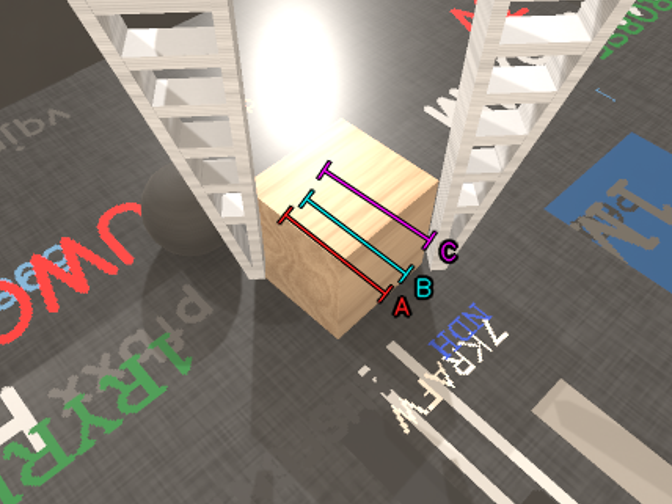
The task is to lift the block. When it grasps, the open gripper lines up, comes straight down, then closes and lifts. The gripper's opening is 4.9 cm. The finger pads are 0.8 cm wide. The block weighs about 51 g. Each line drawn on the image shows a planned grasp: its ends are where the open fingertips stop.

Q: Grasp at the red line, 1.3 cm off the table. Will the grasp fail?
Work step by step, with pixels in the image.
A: Open fingertips: (285, 215) and (385, 293)
Way in: clear.
The fingers overlap it by 3.1 cm from their tips.
Width at the pads: 4.1 cm
Once gripped, the pads press on it head-on.
Weight: about 51 g
Center of mass: (339, 228), 0.4 cm horizontally from the middle of where it's gripped
The pads can hold that.
Answer: No.
